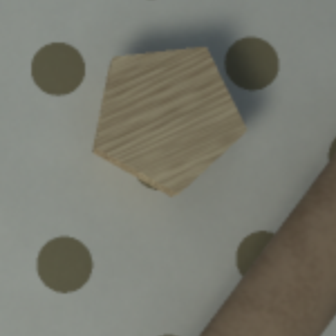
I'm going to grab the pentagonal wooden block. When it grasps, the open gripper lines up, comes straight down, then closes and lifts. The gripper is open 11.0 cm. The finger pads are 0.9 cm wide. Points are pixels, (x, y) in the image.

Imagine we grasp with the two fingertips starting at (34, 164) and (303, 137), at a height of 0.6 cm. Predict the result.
It's held firmly, and lifts cleanly.
